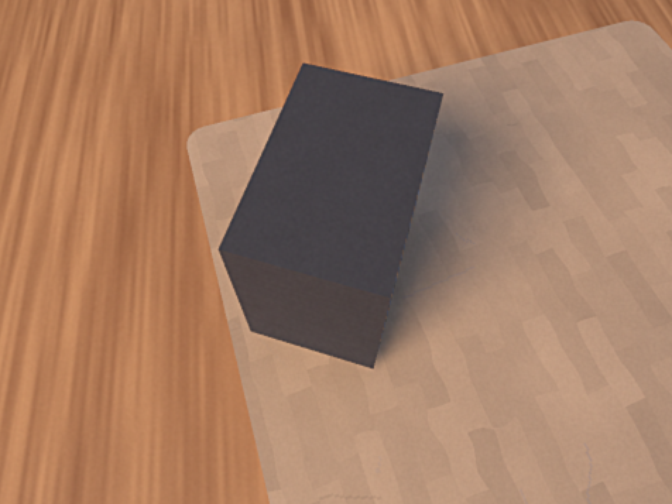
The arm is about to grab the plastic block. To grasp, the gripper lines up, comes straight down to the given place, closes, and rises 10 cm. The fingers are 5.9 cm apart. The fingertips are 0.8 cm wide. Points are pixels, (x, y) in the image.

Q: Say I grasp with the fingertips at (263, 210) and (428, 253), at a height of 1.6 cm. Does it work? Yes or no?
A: Yes
